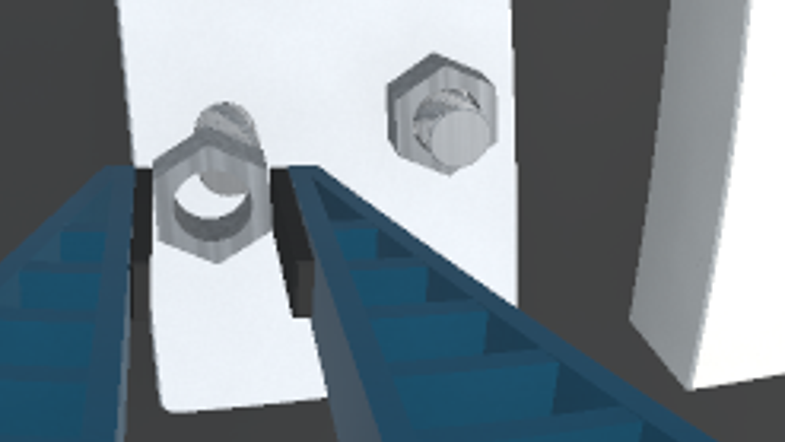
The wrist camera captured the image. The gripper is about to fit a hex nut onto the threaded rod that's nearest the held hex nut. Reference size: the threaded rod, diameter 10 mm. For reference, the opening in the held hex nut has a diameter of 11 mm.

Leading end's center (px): [210, 184]
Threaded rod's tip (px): [230, 167]
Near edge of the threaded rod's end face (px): [226, 136]
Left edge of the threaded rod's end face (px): [197, 171]
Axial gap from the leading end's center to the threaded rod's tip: 0.1 mm
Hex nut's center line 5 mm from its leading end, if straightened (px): [211, 197]
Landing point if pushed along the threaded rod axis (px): [210, 183]
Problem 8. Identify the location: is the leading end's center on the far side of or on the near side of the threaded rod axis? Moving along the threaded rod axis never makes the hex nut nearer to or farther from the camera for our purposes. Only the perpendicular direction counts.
Far side
